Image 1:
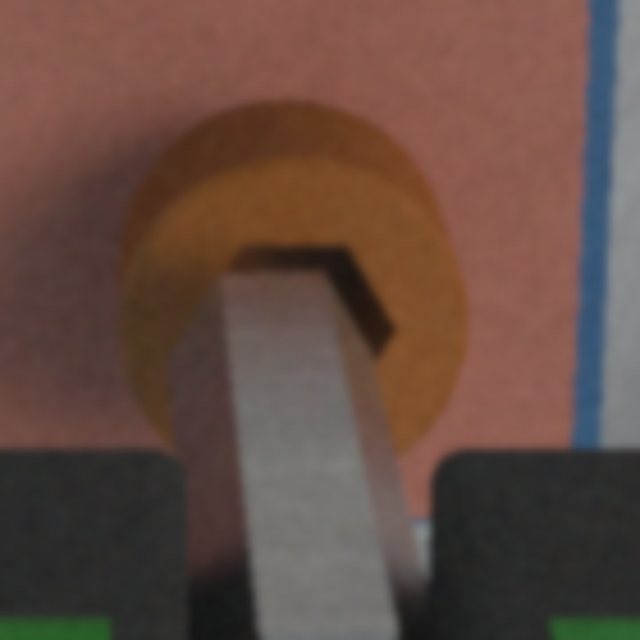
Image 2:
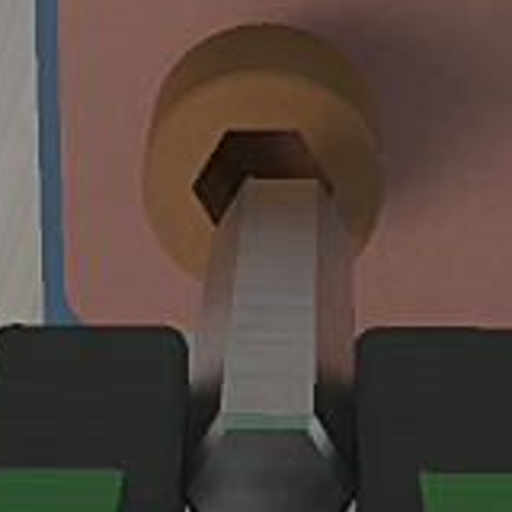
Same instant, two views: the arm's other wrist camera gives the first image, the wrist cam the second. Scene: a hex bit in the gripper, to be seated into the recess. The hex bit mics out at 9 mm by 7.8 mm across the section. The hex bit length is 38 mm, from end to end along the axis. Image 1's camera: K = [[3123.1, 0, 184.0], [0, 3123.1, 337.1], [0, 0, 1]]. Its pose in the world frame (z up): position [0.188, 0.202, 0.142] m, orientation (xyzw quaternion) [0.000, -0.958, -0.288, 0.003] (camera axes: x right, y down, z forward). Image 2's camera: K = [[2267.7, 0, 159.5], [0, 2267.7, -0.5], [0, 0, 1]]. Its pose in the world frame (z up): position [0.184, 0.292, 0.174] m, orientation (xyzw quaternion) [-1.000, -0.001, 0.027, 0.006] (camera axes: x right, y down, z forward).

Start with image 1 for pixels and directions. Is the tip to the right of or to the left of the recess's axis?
Left

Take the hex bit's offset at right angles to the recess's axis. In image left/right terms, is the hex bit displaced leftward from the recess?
Yes

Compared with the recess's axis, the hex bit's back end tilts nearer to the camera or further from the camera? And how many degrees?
Further, 2°

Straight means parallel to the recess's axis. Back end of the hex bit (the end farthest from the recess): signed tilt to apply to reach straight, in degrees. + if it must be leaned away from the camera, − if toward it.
-2°

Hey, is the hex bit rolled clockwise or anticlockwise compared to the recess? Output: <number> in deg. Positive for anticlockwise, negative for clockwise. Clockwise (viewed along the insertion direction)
0

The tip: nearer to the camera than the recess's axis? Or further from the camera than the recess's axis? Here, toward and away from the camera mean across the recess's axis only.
Nearer

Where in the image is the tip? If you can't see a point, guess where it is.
x=270, y=352

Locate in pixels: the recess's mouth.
x=293, y=330

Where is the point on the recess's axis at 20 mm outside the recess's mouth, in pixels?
x=312, y=479

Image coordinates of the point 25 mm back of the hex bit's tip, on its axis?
x=304, y=584

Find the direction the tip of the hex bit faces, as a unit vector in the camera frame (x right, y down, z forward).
[-0.02, -0.34, 0.94]

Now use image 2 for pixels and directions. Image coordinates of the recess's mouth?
x=262, y=188

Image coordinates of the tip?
x=281, y=234

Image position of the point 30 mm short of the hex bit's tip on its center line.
x=270, y=424

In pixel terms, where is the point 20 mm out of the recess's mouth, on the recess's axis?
x=259, y=305

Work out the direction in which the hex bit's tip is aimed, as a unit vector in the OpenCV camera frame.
[0.07, -0.23, 0.97]

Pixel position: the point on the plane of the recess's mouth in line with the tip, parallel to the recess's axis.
x=281, y=200

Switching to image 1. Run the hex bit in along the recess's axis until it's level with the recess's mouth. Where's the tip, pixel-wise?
x=266, y=311
